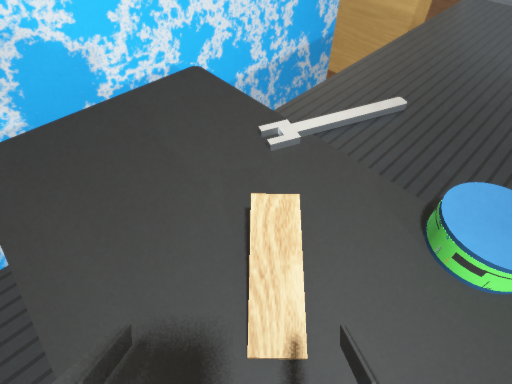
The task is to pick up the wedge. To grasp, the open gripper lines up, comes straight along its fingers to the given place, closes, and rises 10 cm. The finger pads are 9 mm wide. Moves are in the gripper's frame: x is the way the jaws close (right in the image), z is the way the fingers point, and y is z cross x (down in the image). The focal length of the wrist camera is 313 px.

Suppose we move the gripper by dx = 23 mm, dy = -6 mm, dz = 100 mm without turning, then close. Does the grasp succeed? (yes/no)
no

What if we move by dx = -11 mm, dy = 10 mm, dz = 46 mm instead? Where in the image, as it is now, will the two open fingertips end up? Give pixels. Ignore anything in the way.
(145, 310) and (298, 310)

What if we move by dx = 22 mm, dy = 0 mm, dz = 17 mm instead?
(192, 315) and (377, 316)

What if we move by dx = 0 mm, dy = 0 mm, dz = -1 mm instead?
(130, 335) and (340, 335)

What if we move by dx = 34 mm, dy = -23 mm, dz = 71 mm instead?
(228, 243) and (364, 243)

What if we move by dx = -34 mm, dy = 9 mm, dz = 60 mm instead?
(117, 297) and (258, 297)

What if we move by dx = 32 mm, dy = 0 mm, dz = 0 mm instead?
(207, 334) and (416, 334)

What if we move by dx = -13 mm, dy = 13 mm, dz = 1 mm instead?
(102, 363) and (307, 363)

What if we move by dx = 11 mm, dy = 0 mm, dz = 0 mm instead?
(158, 334) and (366, 334)
